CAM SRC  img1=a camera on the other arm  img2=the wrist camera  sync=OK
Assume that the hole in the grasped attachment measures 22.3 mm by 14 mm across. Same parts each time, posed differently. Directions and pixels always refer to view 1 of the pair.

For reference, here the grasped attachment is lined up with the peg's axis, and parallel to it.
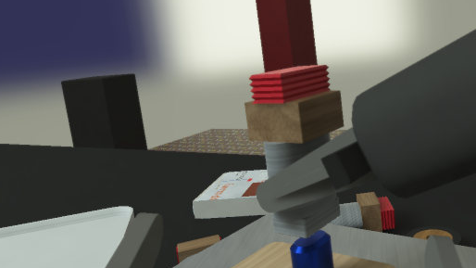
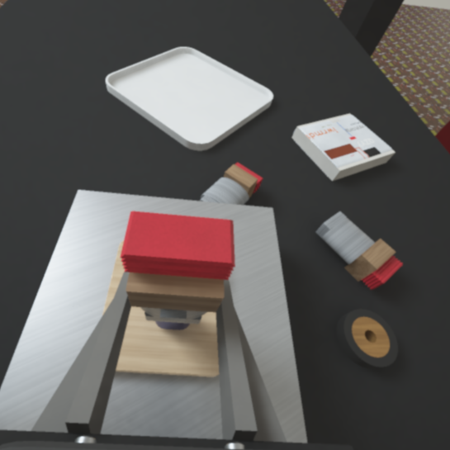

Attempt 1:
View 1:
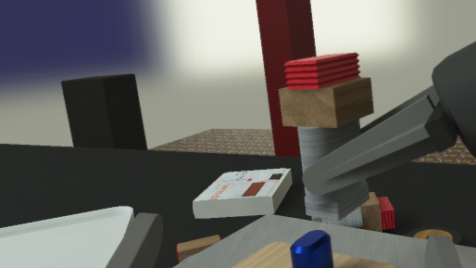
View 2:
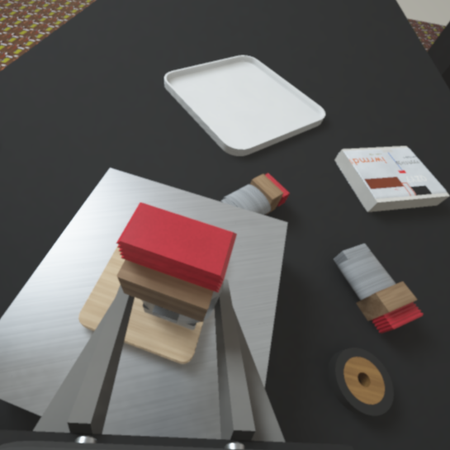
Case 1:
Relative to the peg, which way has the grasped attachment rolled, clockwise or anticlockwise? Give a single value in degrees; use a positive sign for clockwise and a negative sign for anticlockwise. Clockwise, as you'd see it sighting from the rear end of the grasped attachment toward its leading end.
0.8
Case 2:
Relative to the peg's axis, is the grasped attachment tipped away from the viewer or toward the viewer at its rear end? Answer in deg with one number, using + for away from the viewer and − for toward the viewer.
-0.5
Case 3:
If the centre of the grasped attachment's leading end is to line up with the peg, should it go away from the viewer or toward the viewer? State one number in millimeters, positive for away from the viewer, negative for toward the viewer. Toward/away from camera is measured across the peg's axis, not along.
-6
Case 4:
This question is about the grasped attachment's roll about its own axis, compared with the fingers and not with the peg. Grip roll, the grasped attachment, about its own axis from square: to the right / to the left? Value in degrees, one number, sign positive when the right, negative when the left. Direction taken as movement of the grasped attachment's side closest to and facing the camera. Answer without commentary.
-15.9
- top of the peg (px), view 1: (310, 238)
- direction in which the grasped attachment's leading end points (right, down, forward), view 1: [0.10, 0.98, 0.16]

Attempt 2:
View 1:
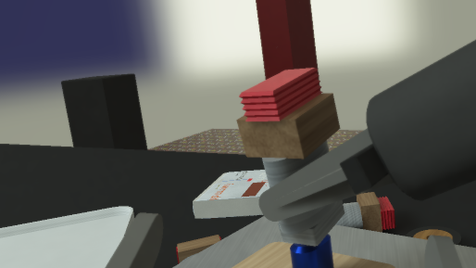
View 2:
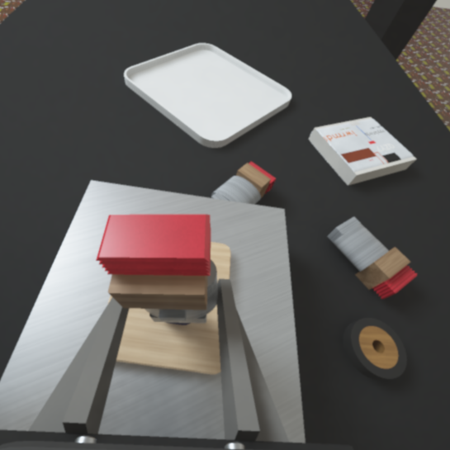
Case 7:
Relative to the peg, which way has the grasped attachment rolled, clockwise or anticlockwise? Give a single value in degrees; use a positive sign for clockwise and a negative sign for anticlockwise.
-3.9
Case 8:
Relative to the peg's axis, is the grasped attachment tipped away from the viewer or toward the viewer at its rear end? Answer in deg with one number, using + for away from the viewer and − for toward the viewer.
-7.4
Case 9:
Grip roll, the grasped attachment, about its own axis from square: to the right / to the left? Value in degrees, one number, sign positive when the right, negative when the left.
-0.1
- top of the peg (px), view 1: (310, 238)
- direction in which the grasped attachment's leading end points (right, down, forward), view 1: [0.19, 0.94, 0.28]

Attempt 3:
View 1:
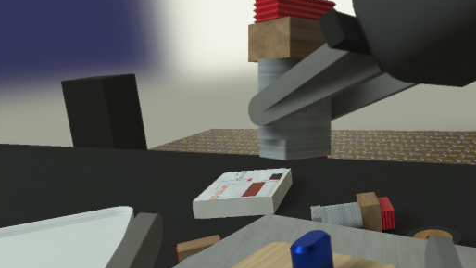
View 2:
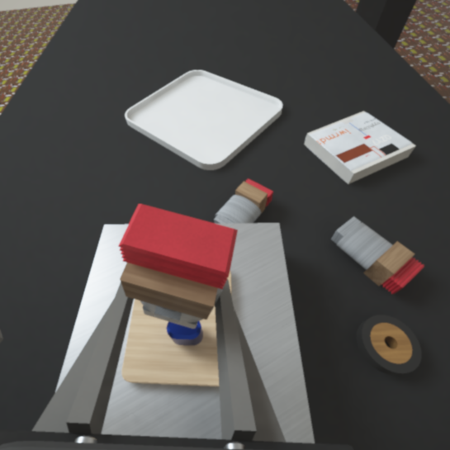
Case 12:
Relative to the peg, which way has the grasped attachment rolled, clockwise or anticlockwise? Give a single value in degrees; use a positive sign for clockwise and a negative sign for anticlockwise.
11.8
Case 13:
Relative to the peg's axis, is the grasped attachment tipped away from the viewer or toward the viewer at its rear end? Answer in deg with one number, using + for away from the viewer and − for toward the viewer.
7.7
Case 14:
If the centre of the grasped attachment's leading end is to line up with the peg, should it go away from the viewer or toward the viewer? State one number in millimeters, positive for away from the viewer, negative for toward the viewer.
-2
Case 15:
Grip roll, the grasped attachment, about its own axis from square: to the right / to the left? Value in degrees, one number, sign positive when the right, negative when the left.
-11.8
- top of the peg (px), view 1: (310, 238)
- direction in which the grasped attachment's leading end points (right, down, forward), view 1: [0.00, 1.00, 0.01]
